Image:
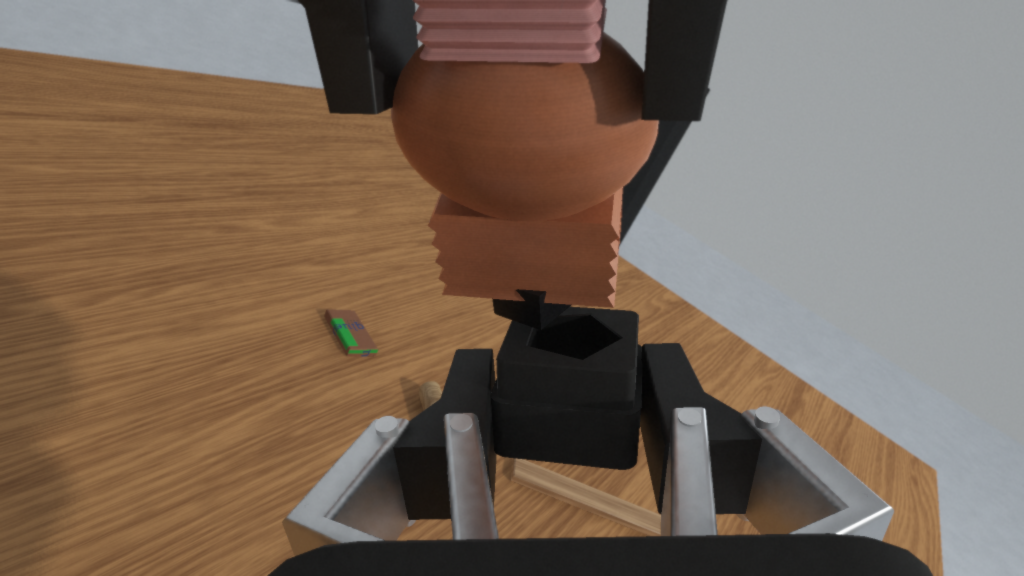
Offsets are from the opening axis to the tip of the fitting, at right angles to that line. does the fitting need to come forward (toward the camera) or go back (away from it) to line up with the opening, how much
forward, 6 mm
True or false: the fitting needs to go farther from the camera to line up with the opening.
False
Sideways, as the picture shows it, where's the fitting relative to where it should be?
Too far left
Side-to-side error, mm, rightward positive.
-9 mm
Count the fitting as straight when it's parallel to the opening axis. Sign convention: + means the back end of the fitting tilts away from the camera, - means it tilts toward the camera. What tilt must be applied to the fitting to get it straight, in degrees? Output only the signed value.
+21
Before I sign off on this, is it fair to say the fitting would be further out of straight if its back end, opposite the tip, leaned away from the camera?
No
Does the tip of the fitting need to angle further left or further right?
Further left
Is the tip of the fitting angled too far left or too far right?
Too far right
